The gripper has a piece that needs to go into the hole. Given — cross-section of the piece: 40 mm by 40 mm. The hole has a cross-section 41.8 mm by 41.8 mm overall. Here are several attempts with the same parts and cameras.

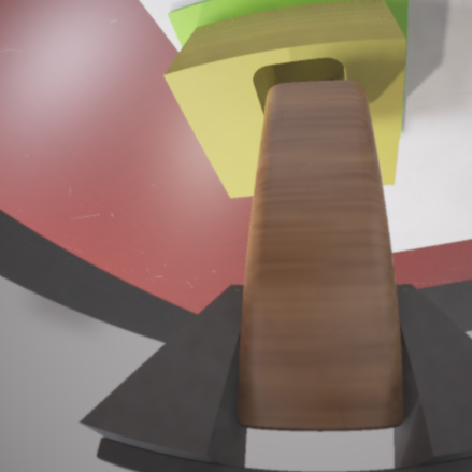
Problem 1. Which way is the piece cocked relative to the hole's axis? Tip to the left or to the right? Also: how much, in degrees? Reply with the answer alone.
left, 1°
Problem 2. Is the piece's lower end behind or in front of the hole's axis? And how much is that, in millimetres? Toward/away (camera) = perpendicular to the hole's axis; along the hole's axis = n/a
in front, 1.2 mm
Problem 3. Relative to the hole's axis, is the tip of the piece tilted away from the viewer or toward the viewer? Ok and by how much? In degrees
toward, 2°
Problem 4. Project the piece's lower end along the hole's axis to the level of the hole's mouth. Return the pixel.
(317, 96)

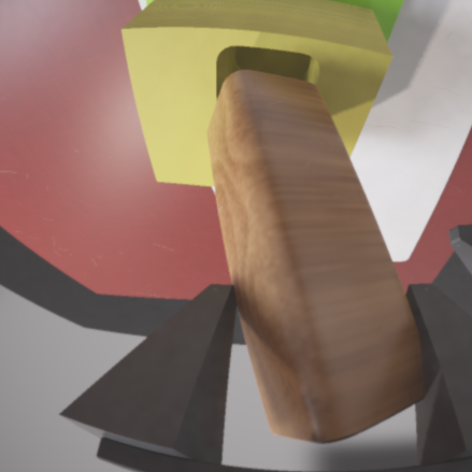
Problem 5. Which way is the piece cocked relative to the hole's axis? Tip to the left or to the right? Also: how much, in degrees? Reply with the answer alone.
left, 18°
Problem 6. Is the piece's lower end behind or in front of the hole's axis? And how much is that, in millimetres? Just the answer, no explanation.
behind, 4.4 mm
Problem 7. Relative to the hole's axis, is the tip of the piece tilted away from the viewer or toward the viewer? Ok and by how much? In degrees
toward, 2°
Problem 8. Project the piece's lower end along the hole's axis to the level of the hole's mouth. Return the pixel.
(263, 99)

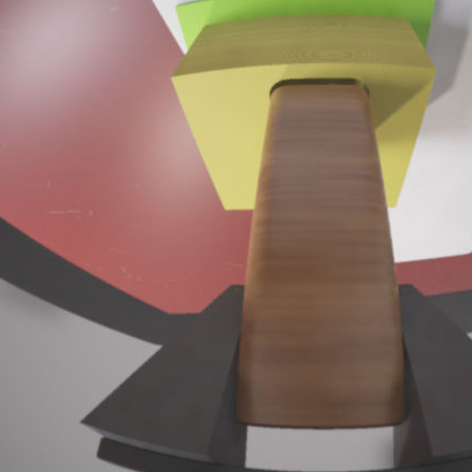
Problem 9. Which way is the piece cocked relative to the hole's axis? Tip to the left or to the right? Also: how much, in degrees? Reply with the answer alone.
0°
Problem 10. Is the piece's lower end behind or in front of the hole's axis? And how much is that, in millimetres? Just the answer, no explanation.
0.0 mm
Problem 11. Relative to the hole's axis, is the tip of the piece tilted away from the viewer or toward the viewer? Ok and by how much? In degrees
0°
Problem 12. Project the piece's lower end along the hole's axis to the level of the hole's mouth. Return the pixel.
(319, 117)

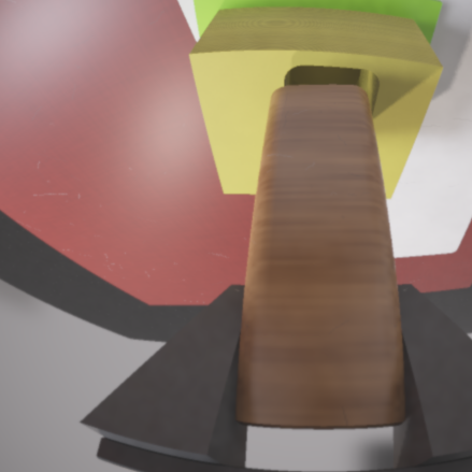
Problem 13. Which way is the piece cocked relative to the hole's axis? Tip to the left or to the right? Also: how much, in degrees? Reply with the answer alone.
0°
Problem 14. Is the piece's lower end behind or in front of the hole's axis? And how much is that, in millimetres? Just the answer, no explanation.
behind, 0.3 mm
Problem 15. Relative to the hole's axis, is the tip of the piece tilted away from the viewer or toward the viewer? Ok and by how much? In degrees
0°
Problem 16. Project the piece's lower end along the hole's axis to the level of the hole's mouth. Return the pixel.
(319, 105)

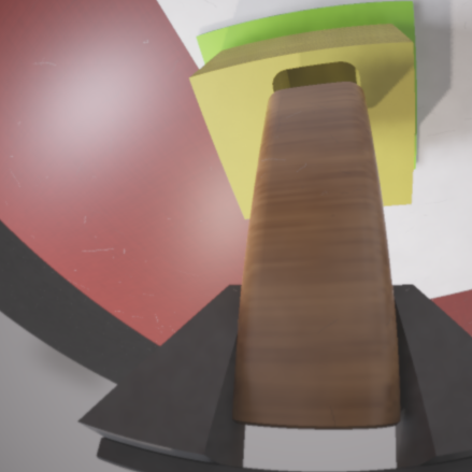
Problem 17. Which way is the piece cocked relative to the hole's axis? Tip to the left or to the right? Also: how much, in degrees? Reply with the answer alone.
left, 3°
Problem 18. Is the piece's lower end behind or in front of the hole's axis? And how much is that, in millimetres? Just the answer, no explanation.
in front, 0.5 mm
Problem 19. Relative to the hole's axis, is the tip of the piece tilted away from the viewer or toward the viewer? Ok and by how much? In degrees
toward, 14°
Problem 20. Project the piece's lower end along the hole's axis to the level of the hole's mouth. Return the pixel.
(321, 103)

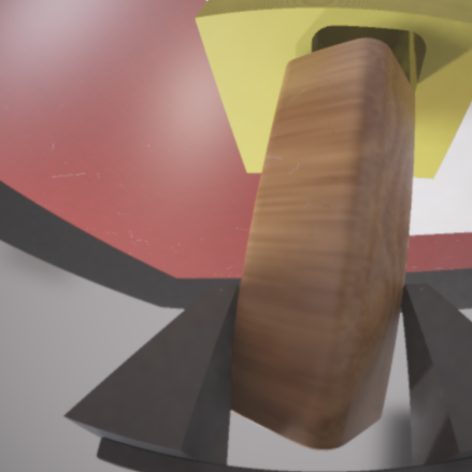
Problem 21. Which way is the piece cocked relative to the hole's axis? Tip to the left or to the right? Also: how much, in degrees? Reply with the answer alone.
right, 8°
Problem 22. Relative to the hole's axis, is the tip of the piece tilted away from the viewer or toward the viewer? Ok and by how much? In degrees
toward, 12°
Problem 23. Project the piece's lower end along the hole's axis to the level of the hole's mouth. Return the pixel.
(352, 71)

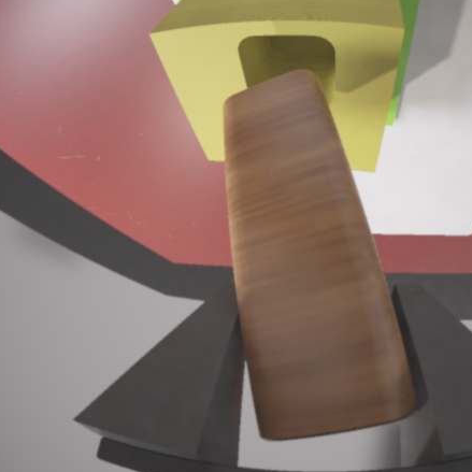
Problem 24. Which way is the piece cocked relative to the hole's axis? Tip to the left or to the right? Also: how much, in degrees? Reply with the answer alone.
left, 18°
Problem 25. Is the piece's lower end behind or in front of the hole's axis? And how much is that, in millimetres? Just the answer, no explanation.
behind, 6.4 mm
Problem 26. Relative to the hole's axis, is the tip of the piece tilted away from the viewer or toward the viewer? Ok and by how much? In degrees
away, 7°
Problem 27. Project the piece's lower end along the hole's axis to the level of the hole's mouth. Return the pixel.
(288, 85)

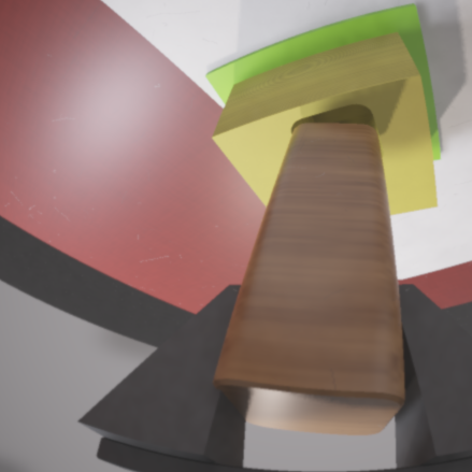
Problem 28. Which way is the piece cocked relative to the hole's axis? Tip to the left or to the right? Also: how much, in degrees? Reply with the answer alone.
right, 3°
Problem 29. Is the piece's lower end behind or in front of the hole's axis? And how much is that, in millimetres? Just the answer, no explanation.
in front, 1.2 mm
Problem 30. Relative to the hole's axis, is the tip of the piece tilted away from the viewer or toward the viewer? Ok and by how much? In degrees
away, 14°
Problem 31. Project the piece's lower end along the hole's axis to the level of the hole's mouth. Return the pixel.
(334, 141)
